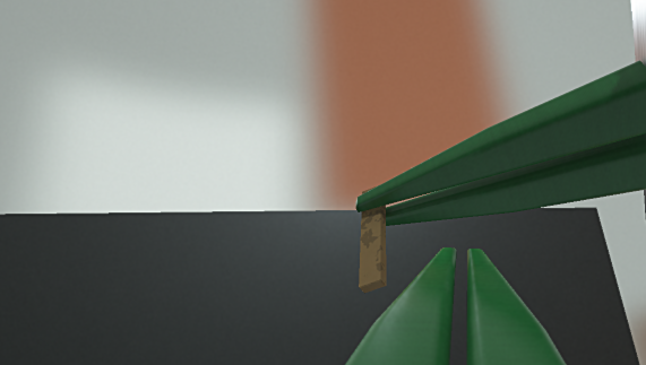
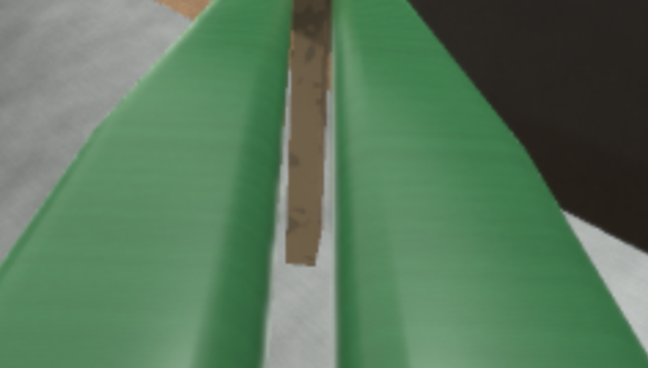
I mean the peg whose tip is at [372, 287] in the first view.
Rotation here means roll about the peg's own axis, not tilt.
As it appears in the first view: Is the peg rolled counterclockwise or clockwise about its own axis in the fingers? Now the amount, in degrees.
Counterclockwise, 5 degrees

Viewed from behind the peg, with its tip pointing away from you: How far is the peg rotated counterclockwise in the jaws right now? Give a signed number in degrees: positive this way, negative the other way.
-5

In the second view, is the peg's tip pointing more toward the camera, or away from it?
Away
